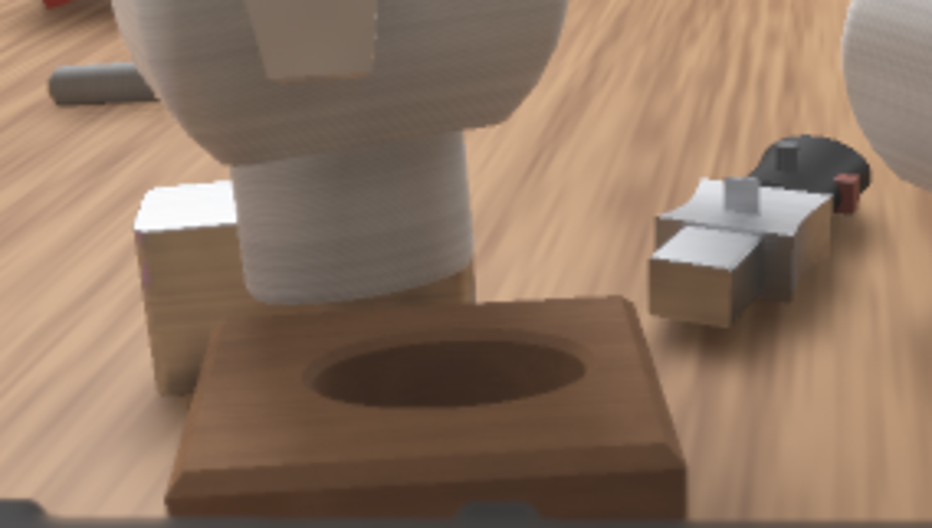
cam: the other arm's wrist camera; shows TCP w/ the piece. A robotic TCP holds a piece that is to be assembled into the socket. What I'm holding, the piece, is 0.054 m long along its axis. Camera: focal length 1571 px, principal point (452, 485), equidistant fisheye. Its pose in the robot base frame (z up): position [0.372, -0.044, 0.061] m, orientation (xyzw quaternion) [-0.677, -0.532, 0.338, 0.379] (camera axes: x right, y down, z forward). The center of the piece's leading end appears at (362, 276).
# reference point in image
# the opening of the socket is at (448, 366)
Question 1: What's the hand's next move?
Tilt the piece's tail end 4° closer to the camera, pivoting on its tip. Roll it 17° clockwise, as seen from its tail end. Shift the piece 8.5 mm right and 25.1 mm closer to the camera. Then guide it straight in.
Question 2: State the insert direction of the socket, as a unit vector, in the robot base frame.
[0.00, 0.00, -1.00]
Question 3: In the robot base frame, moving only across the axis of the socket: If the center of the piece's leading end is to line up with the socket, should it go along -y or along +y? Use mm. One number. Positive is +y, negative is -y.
+4.7
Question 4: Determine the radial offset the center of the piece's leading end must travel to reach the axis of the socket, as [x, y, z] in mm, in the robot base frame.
[26.1, 4.7, 0.0]
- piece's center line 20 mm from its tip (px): (342, 107)
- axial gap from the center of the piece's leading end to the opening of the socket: 0.7 mm
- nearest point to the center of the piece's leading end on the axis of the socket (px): (447, 359)
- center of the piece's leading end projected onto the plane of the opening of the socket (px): (362, 282)
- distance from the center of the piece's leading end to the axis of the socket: 26.5 mm
